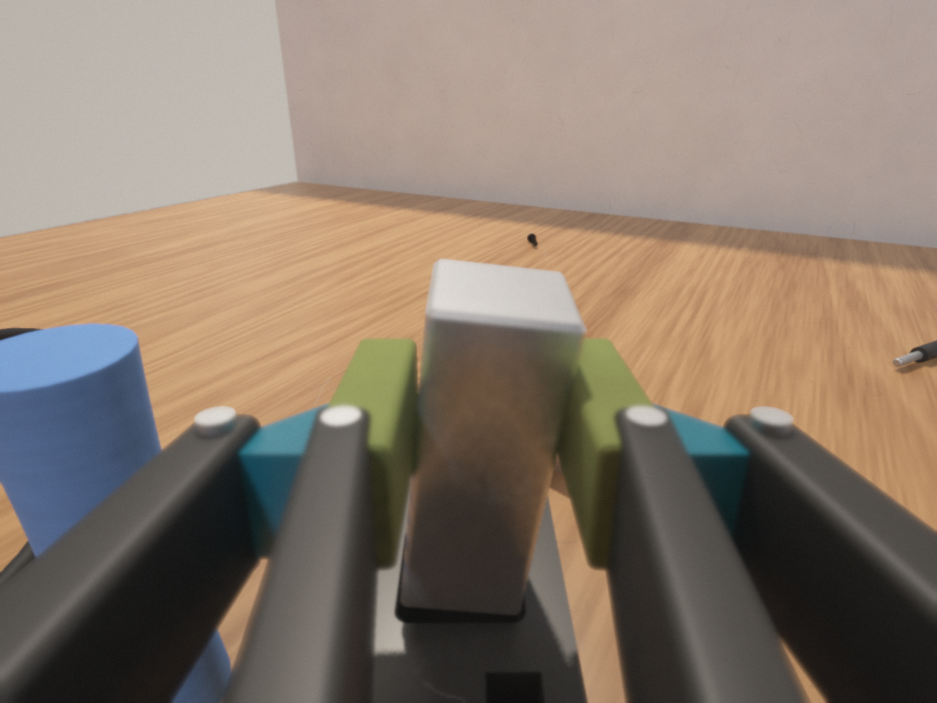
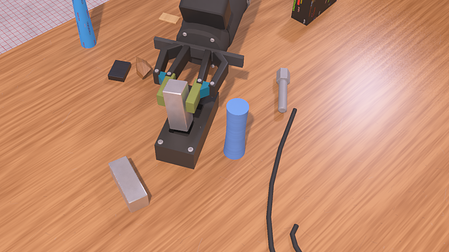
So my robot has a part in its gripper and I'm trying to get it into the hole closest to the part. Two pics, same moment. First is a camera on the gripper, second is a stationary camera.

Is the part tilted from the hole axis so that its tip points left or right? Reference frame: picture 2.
right
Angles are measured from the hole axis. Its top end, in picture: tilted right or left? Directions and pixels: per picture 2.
left
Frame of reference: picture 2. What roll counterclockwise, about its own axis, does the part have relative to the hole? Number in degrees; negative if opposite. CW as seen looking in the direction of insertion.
0
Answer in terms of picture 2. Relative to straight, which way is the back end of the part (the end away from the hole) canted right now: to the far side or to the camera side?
Far side
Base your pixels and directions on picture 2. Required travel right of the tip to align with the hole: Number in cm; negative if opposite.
-0.04
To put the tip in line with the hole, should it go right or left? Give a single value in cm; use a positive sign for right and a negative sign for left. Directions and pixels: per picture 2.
-0.04
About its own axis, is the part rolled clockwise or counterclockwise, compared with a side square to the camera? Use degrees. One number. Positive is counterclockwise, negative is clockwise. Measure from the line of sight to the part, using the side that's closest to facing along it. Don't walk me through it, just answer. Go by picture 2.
-27
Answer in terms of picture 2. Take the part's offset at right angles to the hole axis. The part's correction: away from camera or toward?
Toward the camera.
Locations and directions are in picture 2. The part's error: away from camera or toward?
Away from the camera.
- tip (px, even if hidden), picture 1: (461, 565)
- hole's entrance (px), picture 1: (460, 570)
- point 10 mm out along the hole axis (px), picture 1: (460, 533)
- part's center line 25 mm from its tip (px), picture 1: (476, 468)
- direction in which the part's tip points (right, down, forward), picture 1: [-0.11, 0.88, 0.47]
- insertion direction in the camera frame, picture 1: [0.00, 0.90, 0.43]
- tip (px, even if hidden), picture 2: (181, 123)
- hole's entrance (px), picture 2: (181, 126)
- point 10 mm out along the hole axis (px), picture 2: (181, 121)
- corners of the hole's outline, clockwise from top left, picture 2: (175, 116), (194, 121), (188, 136), (168, 131)
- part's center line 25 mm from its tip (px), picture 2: (179, 108)
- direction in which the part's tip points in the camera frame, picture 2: [0.07, 0.69, 0.72]
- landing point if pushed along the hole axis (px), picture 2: (181, 125)
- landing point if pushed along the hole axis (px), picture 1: (461, 576)
